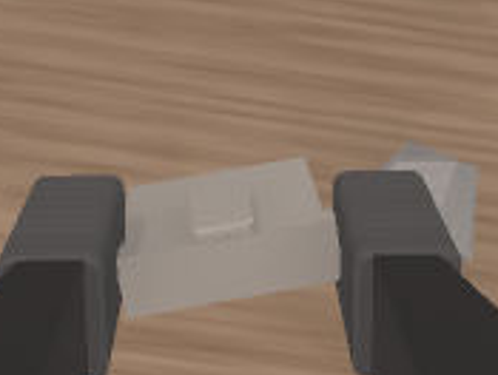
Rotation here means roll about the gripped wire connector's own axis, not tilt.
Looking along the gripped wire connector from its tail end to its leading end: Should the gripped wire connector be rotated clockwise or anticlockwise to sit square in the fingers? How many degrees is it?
Clockwise, 8°
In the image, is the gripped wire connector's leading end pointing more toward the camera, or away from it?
Away
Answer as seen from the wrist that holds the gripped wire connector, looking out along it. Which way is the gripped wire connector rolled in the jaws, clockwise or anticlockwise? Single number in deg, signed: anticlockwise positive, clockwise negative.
+8
